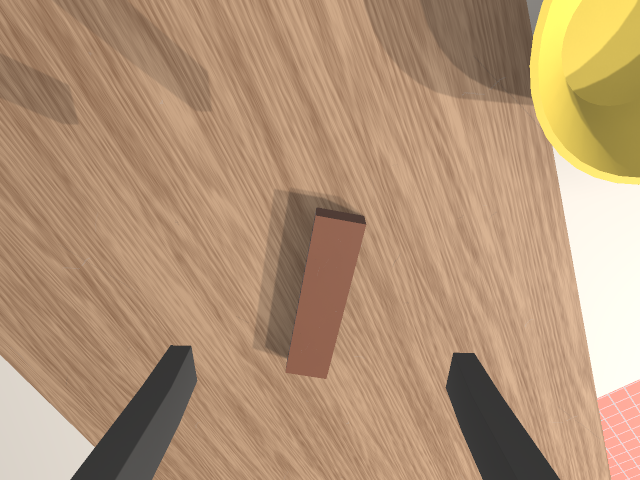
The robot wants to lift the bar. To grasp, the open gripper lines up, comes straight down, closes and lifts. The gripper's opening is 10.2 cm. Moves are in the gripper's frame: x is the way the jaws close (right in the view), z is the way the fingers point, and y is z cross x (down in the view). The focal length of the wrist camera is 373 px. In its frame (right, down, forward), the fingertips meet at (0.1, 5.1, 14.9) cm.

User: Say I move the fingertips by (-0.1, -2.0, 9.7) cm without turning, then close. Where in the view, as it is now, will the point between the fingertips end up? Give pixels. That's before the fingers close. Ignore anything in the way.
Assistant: (322, 226)

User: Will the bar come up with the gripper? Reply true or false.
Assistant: true
